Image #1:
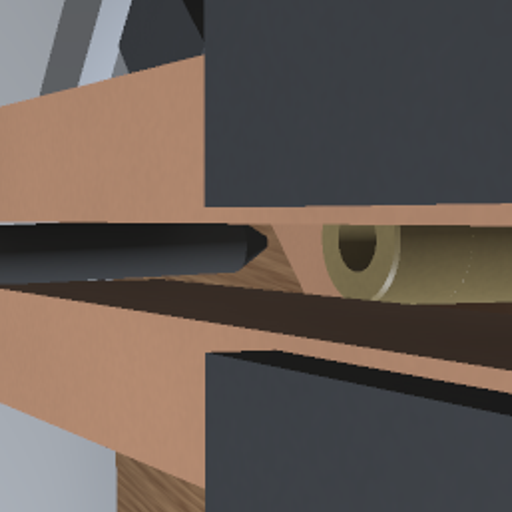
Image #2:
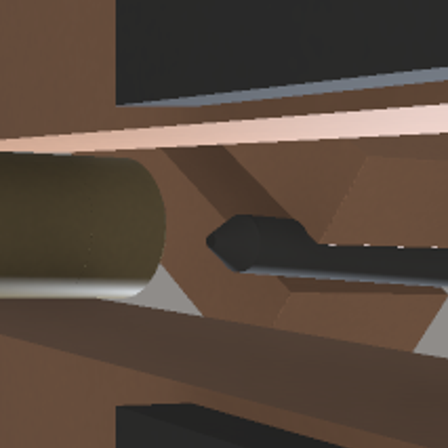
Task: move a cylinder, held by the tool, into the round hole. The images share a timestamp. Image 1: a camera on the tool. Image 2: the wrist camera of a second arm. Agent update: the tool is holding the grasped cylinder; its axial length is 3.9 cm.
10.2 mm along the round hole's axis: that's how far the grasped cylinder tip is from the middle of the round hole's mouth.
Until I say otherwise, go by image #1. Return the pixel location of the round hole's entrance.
[356, 239]

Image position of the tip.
[264, 242]

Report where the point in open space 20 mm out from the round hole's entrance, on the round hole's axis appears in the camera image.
[188, 241]

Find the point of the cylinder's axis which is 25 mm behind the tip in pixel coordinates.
[45, 252]

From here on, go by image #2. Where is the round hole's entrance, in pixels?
[123, 227]

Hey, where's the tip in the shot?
[210, 241]

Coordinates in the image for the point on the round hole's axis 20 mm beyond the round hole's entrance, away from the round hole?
[277, 232]

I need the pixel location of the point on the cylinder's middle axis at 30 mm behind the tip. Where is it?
[425, 258]

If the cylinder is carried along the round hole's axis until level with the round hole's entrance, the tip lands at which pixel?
[130, 238]

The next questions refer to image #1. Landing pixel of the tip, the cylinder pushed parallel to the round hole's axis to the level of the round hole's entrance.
[348, 241]

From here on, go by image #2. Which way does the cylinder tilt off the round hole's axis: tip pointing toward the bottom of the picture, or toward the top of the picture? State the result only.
Up

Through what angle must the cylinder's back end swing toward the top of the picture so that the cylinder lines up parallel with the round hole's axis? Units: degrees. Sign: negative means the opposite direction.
+2

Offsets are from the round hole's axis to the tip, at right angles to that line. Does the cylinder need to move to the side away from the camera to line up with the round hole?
Yes

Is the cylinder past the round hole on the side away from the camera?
No
